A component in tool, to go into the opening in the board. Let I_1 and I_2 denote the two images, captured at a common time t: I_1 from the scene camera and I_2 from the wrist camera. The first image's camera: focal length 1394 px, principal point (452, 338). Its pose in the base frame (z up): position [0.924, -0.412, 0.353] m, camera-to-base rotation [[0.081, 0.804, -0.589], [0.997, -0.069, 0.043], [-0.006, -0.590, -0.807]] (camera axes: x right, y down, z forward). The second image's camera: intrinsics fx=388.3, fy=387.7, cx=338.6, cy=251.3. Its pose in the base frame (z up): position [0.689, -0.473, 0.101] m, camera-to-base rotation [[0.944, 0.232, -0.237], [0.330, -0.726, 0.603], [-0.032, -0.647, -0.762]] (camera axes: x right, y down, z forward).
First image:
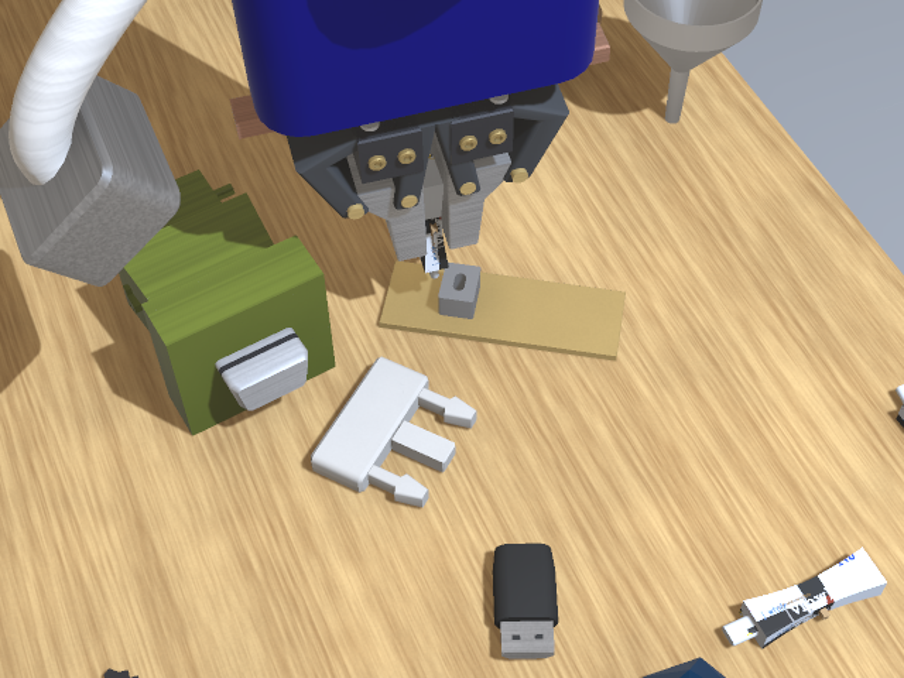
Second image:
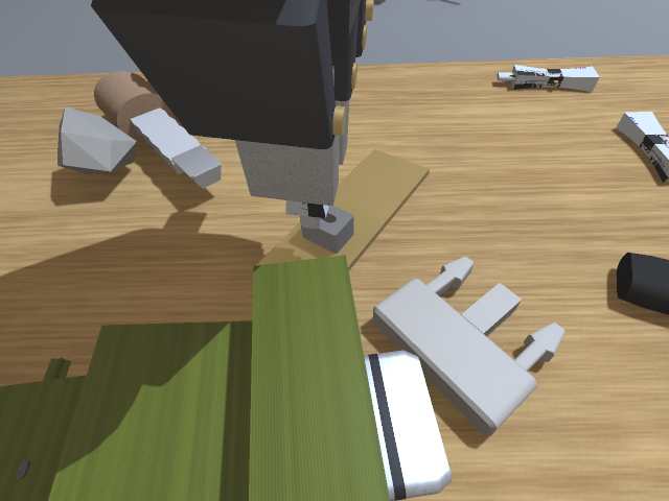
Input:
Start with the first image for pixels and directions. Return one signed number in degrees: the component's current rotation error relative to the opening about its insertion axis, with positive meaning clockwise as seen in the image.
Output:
-25.3
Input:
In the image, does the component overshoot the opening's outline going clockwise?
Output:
No.
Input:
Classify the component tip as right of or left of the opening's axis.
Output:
left
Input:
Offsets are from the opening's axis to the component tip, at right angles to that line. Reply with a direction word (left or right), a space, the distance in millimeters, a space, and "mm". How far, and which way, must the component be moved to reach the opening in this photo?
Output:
right 8.2 mm
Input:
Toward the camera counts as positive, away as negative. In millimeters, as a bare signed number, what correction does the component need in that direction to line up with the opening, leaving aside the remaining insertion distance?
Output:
1.5
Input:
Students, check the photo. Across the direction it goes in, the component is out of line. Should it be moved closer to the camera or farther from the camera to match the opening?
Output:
Closer
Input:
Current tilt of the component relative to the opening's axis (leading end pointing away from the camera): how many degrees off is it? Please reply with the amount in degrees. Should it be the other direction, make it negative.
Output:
+0.8
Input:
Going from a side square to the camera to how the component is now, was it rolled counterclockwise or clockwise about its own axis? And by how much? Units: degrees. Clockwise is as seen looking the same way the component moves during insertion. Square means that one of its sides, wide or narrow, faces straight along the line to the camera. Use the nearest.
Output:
11.6° counterclockwise
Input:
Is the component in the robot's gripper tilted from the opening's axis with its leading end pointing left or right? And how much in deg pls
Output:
1.4° right
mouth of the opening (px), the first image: (459, 282)
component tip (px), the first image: (433, 271)
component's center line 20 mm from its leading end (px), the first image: (430, 230)
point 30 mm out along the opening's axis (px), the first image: (459, 218)
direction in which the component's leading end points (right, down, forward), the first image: [0.03, 0.58, 0.82]
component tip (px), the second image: (310, 225)
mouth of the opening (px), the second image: (326, 216)
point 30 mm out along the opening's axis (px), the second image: (320, 136)
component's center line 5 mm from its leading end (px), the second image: (309, 213)
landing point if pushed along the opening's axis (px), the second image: (311, 232)
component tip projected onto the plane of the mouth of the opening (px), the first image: (433, 278)
